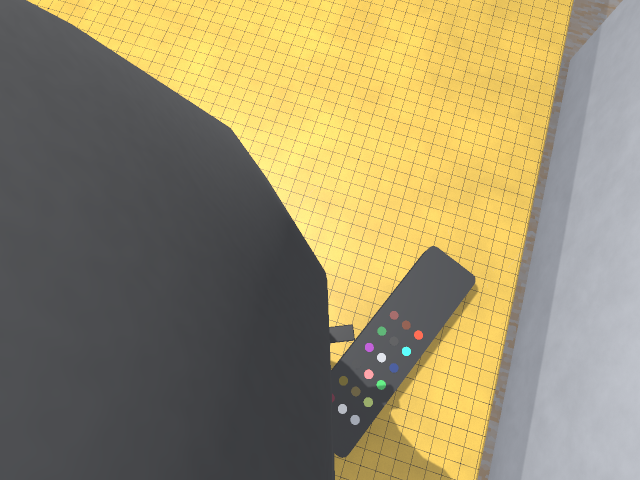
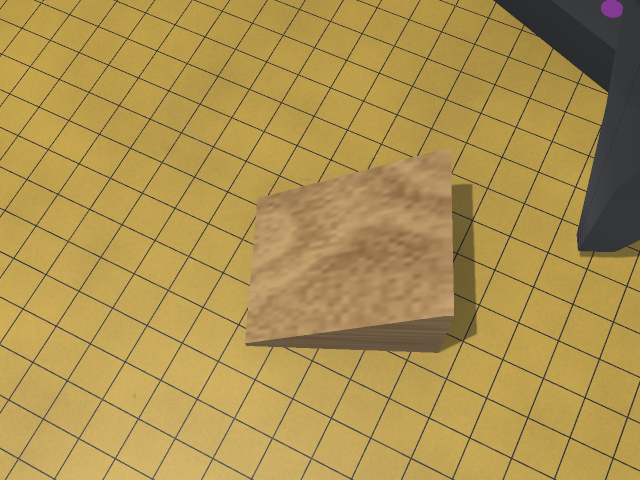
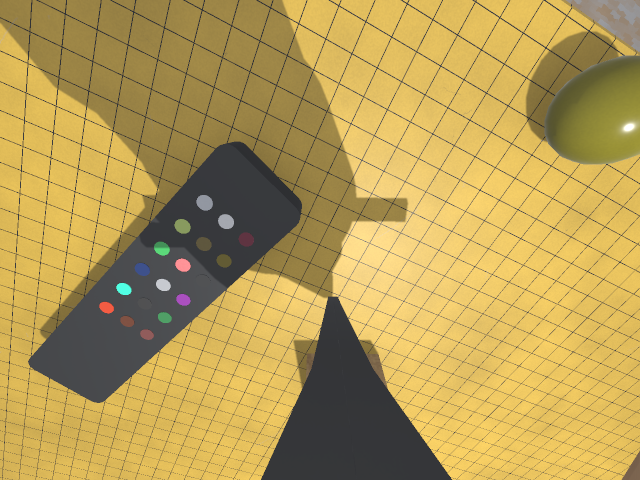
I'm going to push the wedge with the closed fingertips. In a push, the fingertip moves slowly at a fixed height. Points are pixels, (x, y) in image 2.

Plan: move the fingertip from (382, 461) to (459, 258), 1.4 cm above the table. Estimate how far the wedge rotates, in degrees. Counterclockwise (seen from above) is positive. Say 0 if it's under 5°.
38
